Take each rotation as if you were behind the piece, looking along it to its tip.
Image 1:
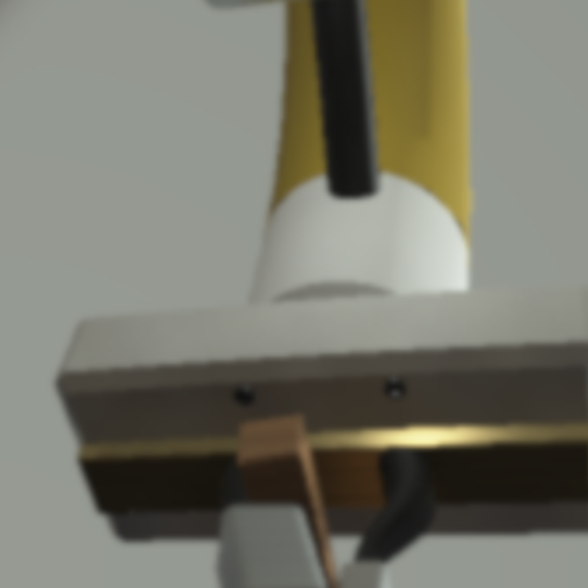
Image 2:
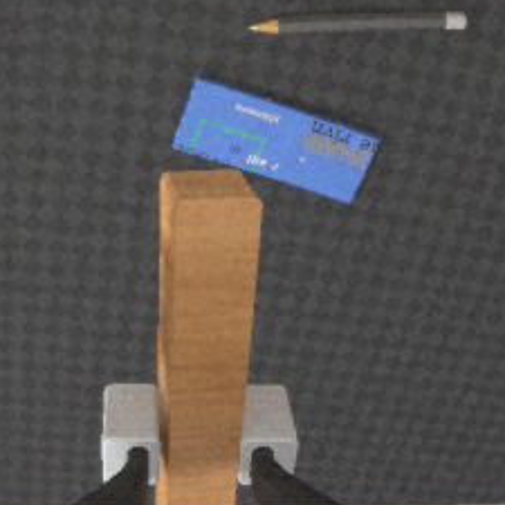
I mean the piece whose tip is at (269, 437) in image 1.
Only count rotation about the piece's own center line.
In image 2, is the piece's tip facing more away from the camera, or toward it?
toward
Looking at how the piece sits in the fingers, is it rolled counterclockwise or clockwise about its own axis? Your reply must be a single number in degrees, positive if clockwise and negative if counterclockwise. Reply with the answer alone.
8
